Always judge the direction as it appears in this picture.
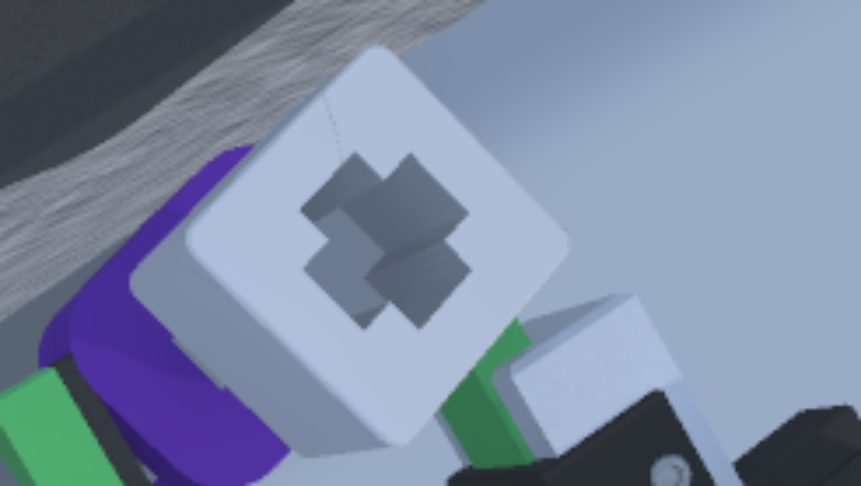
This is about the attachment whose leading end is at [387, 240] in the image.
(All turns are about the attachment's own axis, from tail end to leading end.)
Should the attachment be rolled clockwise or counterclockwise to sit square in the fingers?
Clockwise
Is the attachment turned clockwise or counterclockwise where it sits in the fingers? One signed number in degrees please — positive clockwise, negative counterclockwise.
-16
